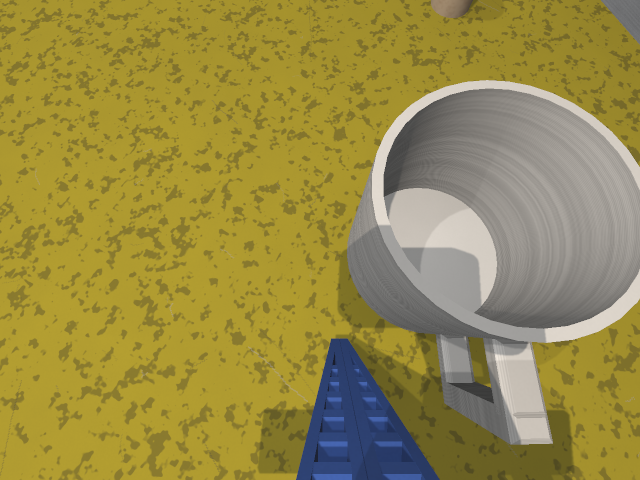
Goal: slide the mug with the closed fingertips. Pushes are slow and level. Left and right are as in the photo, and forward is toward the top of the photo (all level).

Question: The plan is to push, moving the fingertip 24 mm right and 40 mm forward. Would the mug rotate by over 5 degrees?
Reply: Yes

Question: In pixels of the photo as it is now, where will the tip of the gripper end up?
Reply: [384, 267]
